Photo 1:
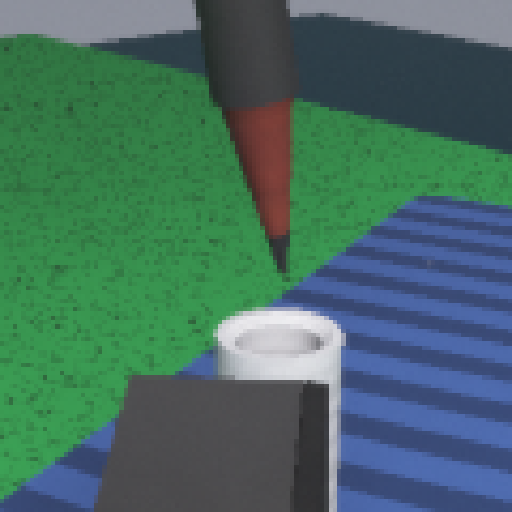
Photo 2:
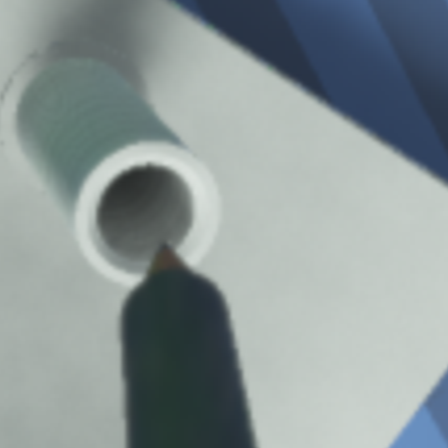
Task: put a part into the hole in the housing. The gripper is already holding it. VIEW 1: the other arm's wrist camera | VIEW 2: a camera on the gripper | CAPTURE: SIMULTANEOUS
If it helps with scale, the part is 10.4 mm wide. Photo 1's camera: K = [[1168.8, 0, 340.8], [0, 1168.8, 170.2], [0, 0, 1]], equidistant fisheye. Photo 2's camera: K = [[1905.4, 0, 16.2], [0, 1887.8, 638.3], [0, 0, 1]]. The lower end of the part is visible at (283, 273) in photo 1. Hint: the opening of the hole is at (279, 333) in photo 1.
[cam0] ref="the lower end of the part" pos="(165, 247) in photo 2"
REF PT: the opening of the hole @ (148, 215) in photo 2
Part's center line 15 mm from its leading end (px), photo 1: (265, 160)
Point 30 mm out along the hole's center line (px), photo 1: (282, 99)
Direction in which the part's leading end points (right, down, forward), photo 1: [0.12, 0.92, 0.37]
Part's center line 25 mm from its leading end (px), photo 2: (175, 327)
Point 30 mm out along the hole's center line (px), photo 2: (215, 304)
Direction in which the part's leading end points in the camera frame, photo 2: [0.03, -0.48, 0.88]
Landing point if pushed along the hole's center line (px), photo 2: (147, 224)
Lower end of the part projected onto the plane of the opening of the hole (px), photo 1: (282, 336)

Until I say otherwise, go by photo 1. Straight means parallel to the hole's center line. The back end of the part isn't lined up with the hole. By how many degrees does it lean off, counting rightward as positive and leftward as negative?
-9°

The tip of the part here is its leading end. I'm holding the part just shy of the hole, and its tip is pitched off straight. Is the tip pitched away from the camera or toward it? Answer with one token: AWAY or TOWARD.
AWAY

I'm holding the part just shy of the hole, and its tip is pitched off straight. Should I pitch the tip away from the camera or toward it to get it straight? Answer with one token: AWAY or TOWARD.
TOWARD
